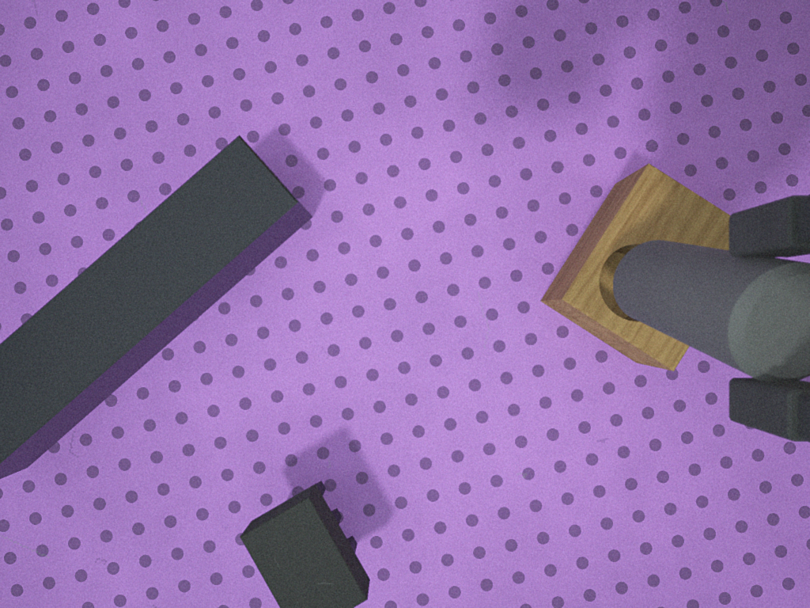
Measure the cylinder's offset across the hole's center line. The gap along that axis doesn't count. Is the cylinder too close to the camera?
Yes.
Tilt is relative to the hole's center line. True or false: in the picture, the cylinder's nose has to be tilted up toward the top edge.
False
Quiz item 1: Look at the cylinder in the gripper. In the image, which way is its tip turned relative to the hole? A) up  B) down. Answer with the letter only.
A
